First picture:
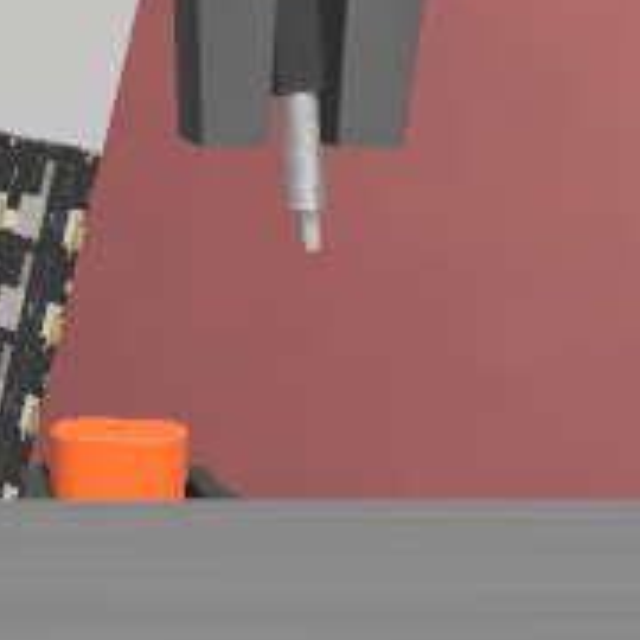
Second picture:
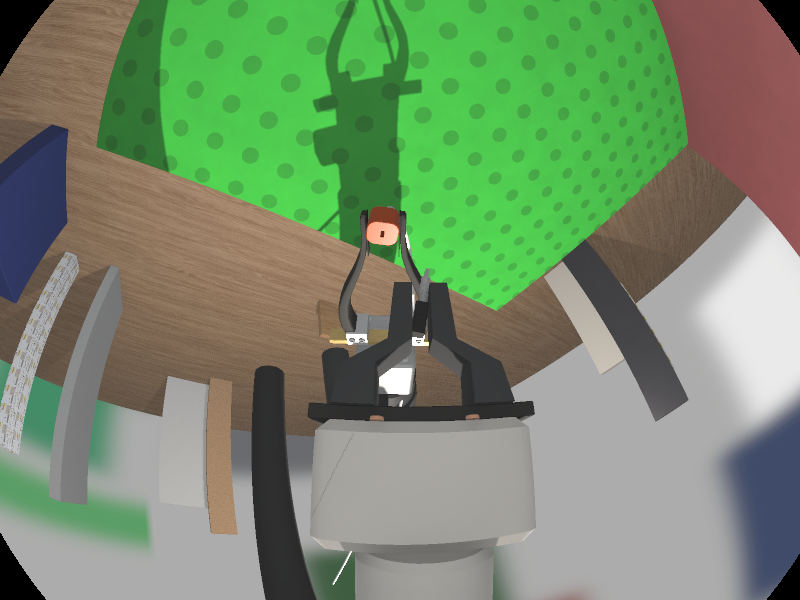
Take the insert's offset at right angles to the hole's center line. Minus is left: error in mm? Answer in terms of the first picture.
24 mm
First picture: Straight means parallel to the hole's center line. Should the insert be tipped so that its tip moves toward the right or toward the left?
Its tip should move toward the left.
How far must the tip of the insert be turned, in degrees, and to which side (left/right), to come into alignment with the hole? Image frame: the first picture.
7 degrees, left
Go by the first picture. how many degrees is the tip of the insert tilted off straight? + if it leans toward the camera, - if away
-11°
